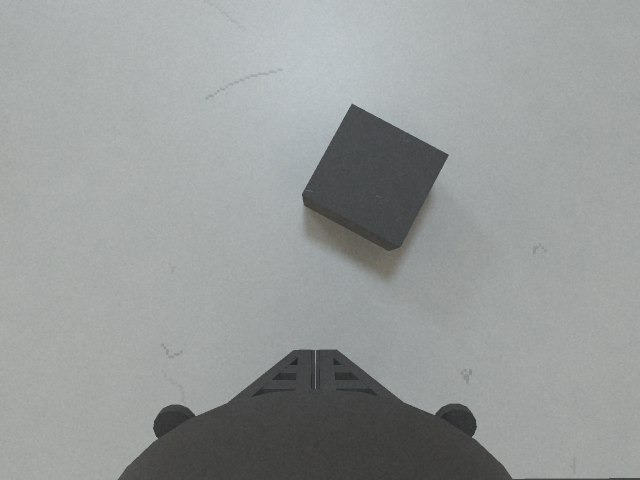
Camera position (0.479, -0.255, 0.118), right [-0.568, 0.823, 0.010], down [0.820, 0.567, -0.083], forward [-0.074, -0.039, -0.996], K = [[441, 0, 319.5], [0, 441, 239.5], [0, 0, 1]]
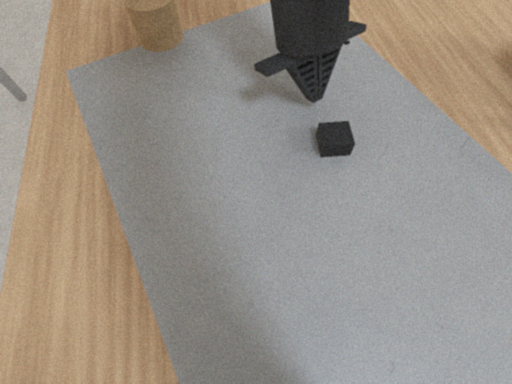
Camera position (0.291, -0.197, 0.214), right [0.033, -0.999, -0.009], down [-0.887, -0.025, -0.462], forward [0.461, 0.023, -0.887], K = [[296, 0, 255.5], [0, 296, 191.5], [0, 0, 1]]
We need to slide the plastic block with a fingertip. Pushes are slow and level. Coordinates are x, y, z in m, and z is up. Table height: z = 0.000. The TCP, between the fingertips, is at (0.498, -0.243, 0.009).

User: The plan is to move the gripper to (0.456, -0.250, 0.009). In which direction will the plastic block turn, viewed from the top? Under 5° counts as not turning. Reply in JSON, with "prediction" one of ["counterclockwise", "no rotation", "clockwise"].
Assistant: {"prediction": "counterclockwise"}

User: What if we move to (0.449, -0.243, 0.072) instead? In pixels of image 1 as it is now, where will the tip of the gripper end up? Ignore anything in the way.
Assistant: (574, 111)
